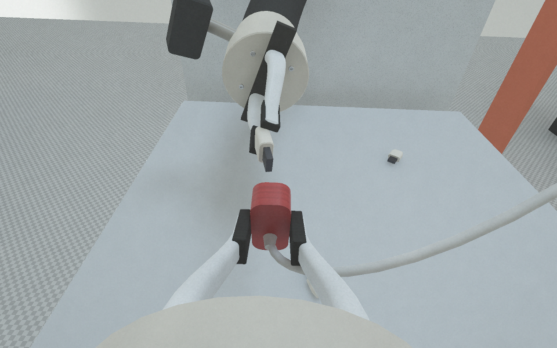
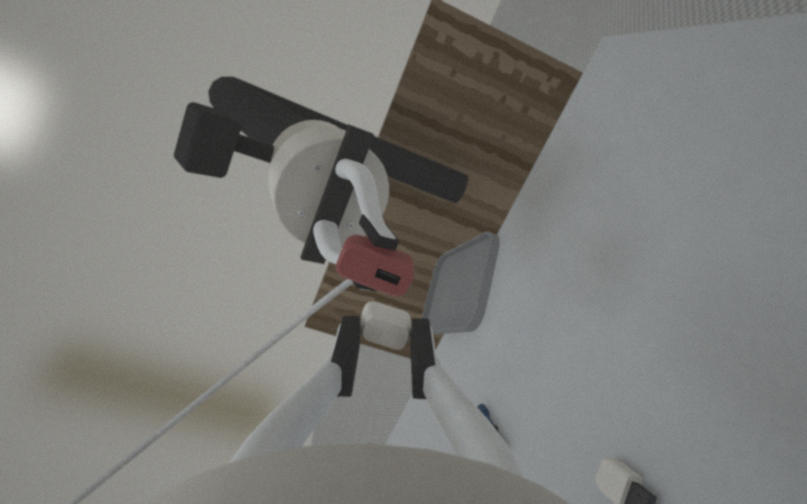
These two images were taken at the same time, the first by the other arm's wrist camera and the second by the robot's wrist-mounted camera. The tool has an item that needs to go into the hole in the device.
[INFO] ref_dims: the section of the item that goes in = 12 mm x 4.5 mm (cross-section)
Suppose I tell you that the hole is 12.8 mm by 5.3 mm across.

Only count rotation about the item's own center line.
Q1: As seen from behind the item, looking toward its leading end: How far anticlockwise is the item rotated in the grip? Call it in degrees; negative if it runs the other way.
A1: -16.7
